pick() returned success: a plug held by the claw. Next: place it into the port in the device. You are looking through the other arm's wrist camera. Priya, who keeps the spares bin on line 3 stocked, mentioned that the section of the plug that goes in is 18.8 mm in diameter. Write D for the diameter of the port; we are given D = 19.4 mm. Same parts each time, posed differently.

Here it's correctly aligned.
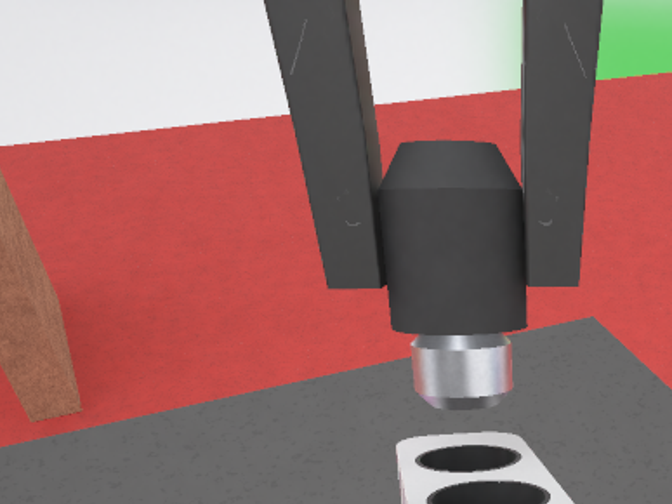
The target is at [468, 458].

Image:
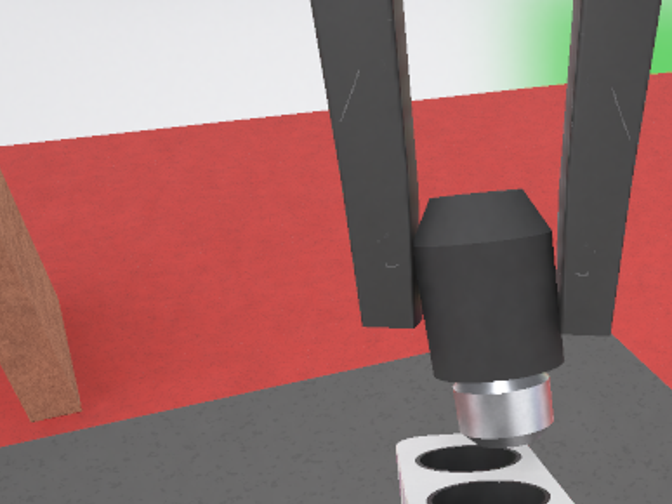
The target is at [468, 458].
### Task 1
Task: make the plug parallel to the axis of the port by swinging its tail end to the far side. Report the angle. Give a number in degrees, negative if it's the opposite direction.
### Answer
2.5
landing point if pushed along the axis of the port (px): [509, 455]

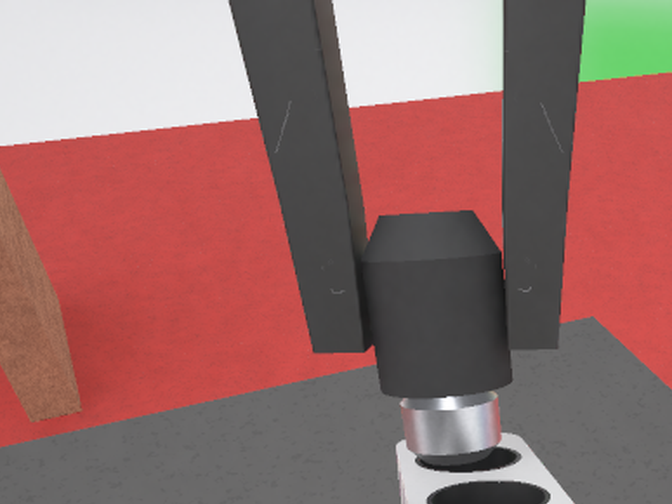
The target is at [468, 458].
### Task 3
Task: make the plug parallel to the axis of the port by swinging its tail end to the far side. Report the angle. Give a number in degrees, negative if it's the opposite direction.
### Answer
0.5
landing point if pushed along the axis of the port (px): [456, 458]

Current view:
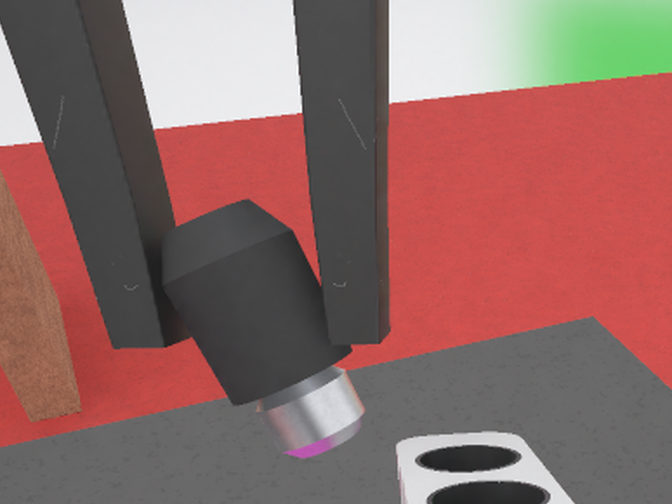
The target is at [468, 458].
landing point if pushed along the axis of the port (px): [331, 455]
